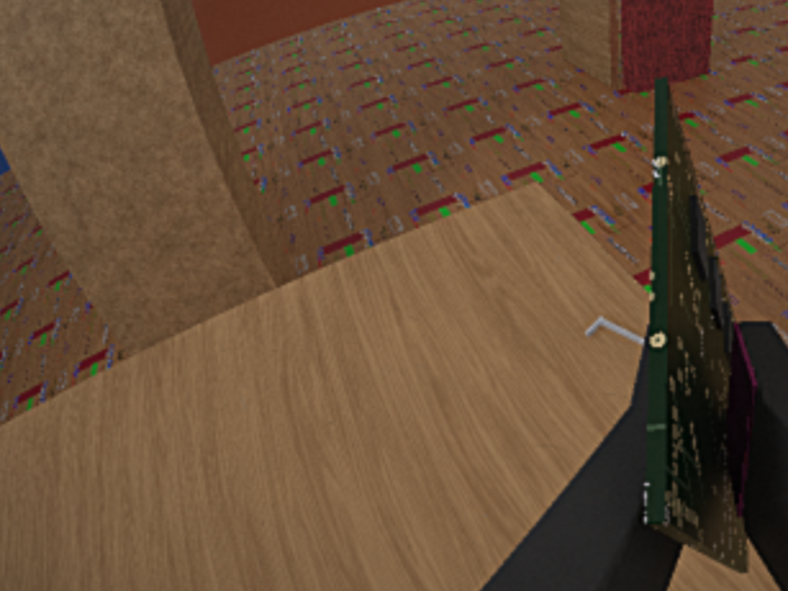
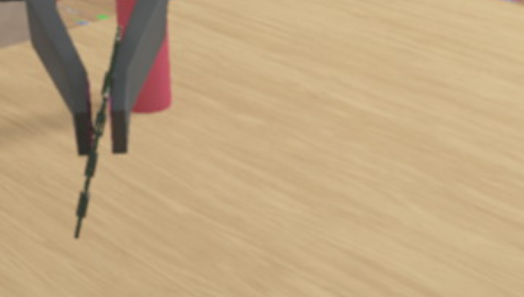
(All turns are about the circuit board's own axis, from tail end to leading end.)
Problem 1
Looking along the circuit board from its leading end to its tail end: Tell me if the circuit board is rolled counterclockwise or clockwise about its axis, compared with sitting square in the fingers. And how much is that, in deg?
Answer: 15° clockwise
